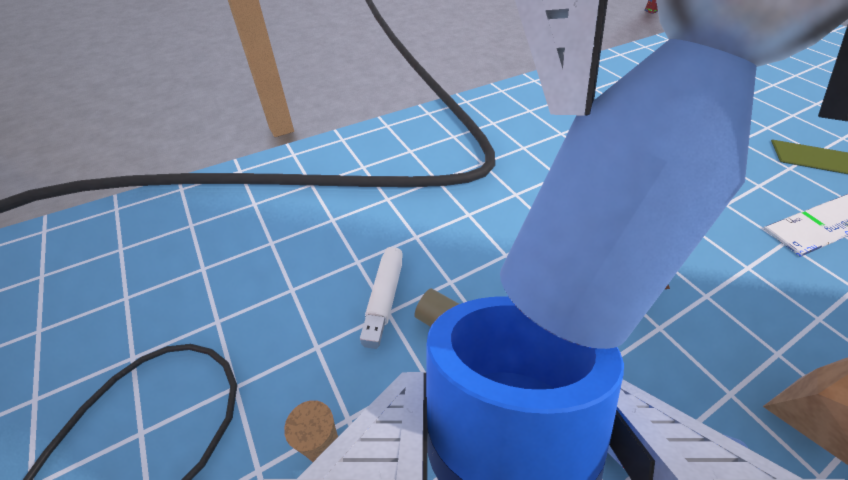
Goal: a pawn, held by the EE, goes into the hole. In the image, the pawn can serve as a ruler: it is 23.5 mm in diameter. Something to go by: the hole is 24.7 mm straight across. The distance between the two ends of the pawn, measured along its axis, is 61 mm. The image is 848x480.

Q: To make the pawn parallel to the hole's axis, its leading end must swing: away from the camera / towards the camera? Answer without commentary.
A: towards
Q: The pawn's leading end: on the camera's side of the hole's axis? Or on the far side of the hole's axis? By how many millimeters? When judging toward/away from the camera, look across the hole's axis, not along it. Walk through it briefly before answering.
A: Leading end at (561, 299), hole at (520, 340)
Gap along the axis ≈ 6.6 mm
Pushed straight in, it lands at (557, 331)
Its miss has a component of 14.9 px away from the camera
Scale that way ≈ 3.07 px/mm
Offset = 14.9 / 3.07 = 4.9 mm
Answer: far side, 4.9 mm
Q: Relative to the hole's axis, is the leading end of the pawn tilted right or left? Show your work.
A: Leading end at (561, 299)
30 mm back along its center line: (658, 139)
If it were straight, that would be at (584, 124)
The difference has a component of 74.9 px right
At about 7.46 px/mm, that's 74.9 / 7.46 = 10.0 mm
Its tail end leans asin(10.0 / 30) = 19° that way, so its leading end points left
Answer: left
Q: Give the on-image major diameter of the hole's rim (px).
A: 146 px
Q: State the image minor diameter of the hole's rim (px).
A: 81 px
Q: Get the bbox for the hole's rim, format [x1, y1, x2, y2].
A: [451, 305, 595, 389]
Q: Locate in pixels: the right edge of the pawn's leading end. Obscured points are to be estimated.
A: (622, 328)
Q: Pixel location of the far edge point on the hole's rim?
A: (527, 307)
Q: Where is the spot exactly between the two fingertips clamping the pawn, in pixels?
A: (699, 116)
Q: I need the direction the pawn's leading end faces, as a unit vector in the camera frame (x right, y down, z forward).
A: [-0.30, 0.83, 0.47]
